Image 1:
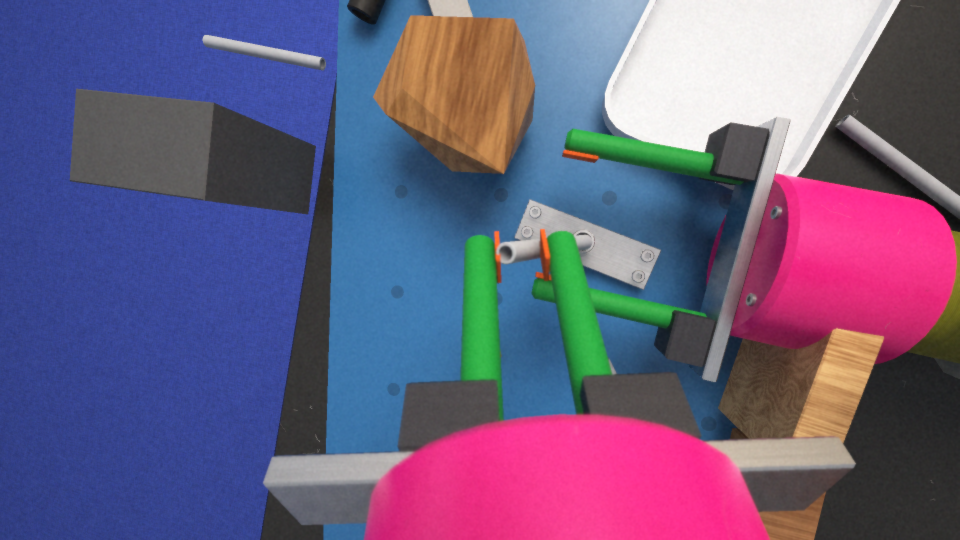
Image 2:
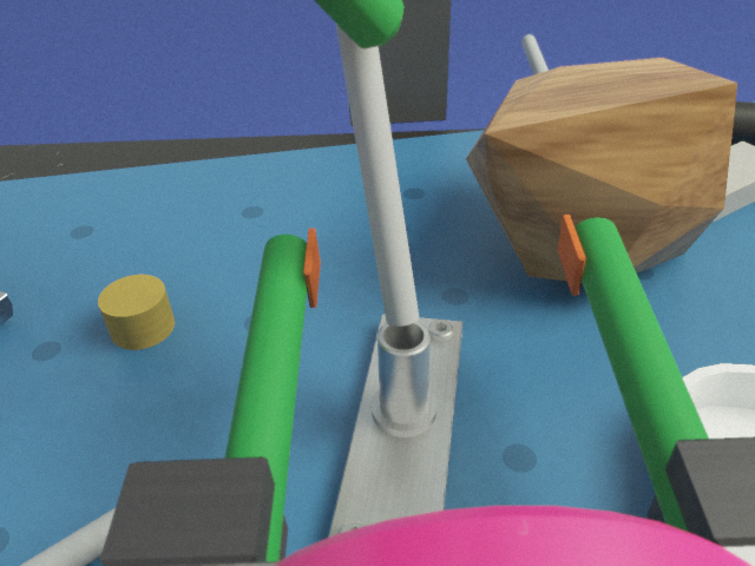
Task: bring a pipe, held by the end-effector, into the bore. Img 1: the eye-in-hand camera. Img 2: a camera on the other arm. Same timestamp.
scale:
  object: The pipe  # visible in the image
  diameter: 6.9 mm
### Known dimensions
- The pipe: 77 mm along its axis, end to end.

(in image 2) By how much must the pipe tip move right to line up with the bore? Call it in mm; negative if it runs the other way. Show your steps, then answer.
Tip at (402, 319), bore at (403, 335)
Gap along the axis ≈ 5.3 mm
Pushed straight in, it lands at (402, 337)
Its miss has a component of 0.9 px left
Scale that way ≈ 4.72 px/mm
Offset = 0.9 / 4.72 = 0.2 mm
=> 0.2
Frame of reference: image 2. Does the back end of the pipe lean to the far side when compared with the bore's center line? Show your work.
If it were straight, the pipe would be seen about 47° from end-on
It's seen about 68° from end-on
Its back end leans 68 - 47 = 21° to the far side, so its tip points to the near side
=> yes
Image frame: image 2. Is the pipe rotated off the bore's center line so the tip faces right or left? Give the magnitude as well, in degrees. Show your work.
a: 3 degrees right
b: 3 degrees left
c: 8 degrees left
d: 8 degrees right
Tip at (402, 319)
50 mm back along its center line: (362, 69)
If it were straight, that would be at (401, 88)
The difference has a component of 41.5 px left
At about 5.84 px/mm, that's 41.5 / 5.84 = 7.1 mm
Its back end leans asin(7.1 / 50) = 8° that way, so its tip points right
=> d
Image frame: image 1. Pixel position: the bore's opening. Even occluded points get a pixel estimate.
(582, 241)
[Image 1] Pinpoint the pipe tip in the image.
(585, 242)
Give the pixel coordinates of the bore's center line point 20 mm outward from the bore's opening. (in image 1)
(585, 240)
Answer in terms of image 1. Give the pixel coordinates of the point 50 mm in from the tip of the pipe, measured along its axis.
(541, 248)
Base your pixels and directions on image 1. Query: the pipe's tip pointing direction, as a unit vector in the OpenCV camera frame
[0.52, -0.10, 0.85]
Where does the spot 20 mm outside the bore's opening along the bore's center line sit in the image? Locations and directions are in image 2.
(403, 260)
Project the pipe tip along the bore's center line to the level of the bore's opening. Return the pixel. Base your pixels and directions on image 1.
(584, 242)
